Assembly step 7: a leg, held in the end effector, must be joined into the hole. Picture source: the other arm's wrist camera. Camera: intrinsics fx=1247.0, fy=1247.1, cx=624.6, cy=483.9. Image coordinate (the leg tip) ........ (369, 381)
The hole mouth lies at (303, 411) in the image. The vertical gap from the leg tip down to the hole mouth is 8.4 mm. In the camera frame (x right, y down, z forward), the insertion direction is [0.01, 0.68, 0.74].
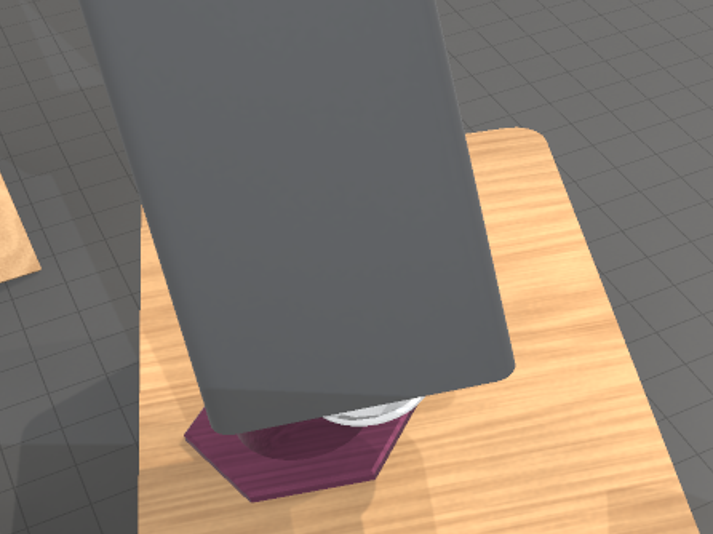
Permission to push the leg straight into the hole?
No. Shift the leg 8.7 mm left and 6.6 mm farther from the camera. Then slide it straight in.
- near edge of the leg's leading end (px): (381, 423)
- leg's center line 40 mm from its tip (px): (291, 83)
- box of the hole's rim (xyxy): [234, 366, 371, 459]
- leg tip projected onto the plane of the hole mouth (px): (380, 431)
